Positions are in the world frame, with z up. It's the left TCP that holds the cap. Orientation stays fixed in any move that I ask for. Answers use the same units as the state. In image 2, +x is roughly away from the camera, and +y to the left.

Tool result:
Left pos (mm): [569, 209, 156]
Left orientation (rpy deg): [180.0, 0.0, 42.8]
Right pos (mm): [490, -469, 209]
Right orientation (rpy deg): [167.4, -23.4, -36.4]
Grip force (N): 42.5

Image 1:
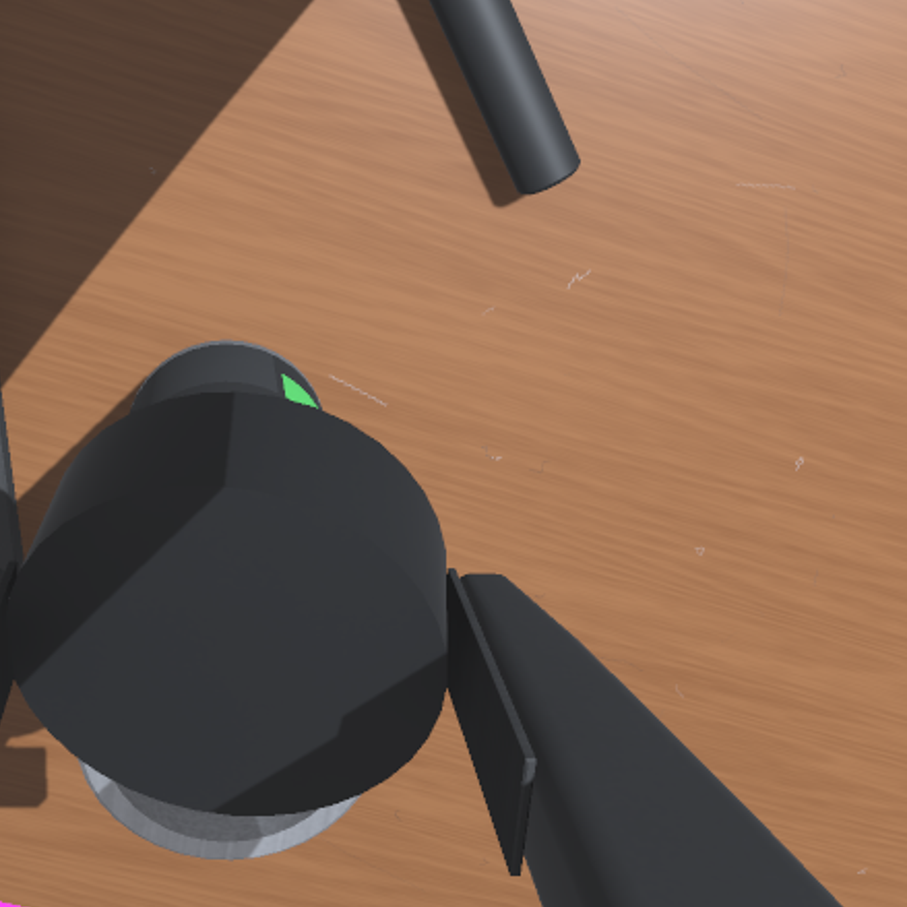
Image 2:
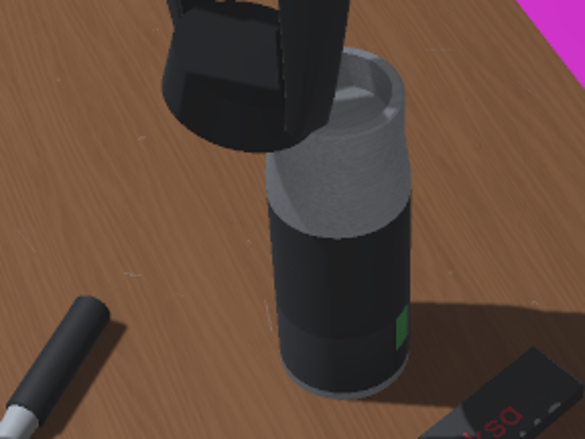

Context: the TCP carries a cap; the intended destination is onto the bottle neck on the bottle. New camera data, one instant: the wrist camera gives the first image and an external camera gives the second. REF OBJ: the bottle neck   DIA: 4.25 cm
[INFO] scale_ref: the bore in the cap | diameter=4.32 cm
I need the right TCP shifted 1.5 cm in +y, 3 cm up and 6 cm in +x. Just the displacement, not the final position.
[60, 15, 30]
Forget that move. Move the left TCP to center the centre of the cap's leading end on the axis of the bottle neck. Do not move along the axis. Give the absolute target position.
[591, 184, 156]
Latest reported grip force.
42.5 N
